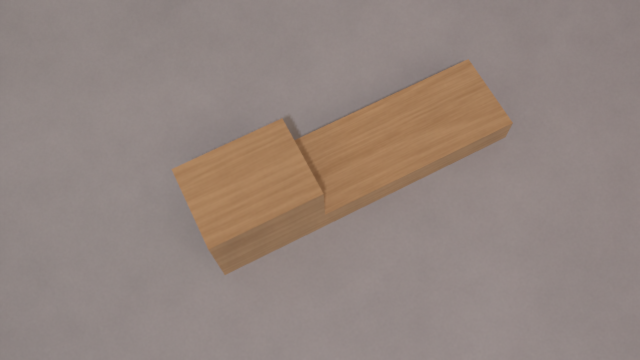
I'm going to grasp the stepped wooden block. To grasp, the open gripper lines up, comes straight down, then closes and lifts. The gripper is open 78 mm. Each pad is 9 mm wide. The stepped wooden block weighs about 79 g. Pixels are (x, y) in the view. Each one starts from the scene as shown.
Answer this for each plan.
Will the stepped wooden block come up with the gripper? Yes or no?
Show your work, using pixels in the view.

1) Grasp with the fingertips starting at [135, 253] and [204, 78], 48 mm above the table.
Way in: clear.
Between the pads: nothing. They close 8 mm short of it.
Answer: No

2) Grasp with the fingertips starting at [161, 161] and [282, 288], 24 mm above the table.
Way in: clear.
The fingers overlap it by 16 mm from their tips.
Width at the pads: 40 mm
Once gripped, the pads press on it about 5° from head-on.
Weight: about 79 g
Center of mass: [315, 173], 50 mm horizontally from the middle of where it's gripped
The pads can hold that.
Answer: Yes
